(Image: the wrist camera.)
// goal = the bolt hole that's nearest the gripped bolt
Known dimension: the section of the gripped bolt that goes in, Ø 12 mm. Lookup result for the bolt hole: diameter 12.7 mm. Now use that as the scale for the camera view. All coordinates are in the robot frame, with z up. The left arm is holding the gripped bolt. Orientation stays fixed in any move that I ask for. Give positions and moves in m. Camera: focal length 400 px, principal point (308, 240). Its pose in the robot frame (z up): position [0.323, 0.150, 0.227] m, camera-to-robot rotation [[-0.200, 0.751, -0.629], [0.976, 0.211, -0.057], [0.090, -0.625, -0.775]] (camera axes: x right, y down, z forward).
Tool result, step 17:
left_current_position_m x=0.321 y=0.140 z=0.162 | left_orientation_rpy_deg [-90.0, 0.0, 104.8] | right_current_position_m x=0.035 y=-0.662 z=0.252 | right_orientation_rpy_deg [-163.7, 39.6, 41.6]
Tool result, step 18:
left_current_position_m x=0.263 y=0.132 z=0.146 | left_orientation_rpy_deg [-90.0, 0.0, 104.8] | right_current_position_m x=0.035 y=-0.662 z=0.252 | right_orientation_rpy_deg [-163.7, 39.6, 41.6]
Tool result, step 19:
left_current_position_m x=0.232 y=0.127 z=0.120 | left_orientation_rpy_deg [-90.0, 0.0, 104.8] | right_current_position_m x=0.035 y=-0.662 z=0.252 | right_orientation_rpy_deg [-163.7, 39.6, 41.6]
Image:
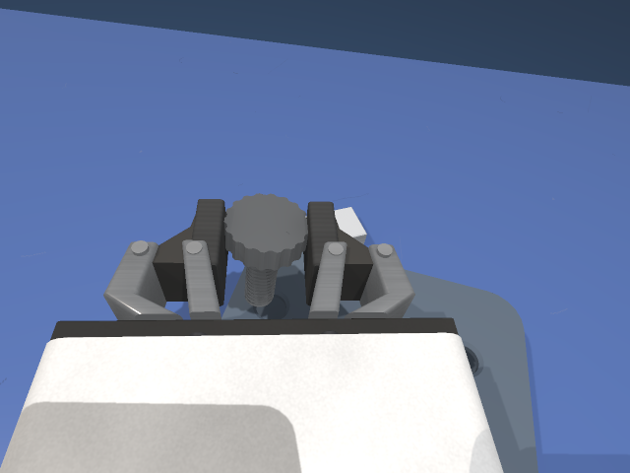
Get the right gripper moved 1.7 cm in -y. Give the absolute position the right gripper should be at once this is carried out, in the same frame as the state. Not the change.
x=0.035 y=-0.679 z=0.252
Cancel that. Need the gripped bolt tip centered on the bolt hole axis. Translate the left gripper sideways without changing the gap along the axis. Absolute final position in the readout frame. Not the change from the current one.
x=0.231 y=0.132 z=0.120
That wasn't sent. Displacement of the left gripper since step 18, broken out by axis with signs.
x=-0.031 y=-0.005 z=-0.026
